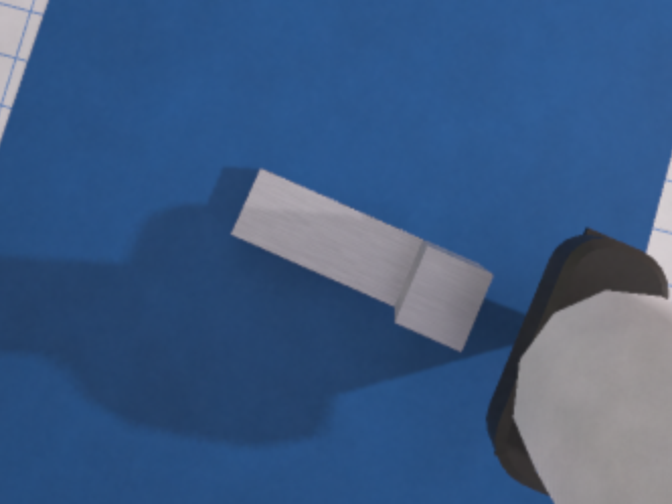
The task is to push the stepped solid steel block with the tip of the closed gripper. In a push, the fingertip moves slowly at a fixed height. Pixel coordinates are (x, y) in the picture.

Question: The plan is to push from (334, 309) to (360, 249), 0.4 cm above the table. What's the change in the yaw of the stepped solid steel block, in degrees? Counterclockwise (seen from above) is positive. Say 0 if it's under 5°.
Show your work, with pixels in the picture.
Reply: In the picture, it goes mostly up.
The center of mass is at (401, 271).
The push's line passes left of the center of mass.
Pushing up, left of the center of mass, turns it clockwise.
Answer: -33
